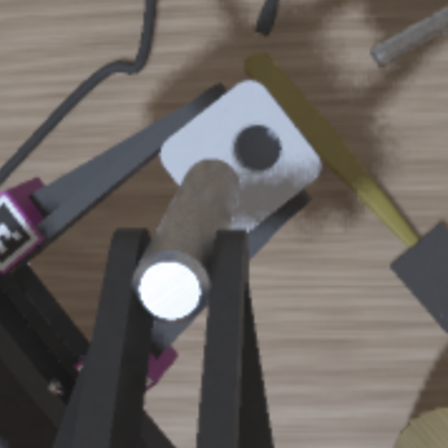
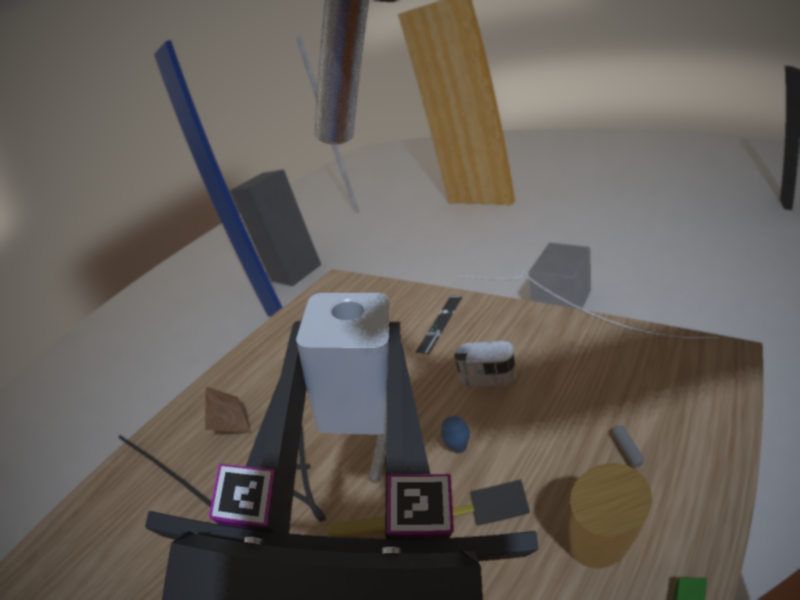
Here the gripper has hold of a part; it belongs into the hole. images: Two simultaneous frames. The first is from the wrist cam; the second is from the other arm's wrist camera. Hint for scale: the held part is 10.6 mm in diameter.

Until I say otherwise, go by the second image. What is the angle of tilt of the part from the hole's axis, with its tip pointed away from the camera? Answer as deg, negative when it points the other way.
+10
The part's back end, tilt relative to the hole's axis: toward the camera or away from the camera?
Toward
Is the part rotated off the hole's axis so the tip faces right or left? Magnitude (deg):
Left, 7°
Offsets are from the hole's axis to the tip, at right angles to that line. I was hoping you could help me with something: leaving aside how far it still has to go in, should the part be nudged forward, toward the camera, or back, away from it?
back
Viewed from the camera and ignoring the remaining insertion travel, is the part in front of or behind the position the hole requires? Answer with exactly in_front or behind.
in_front
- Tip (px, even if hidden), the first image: (212, 184)
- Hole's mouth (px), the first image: (257, 148)
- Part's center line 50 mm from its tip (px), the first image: (177, 270)
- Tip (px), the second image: (333, 139)
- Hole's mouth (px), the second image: (347, 309)
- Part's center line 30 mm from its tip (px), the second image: (343, 29)
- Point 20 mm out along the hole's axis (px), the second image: (343, 259)
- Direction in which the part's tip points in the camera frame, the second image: [-0.14, 0.73, 0.67]
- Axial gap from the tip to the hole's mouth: 62.2 mm
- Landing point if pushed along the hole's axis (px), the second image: (347, 324)
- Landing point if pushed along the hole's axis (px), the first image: (230, 173)
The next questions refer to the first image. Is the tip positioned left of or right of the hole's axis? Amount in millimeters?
Left, 6.6 mm
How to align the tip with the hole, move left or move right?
Right
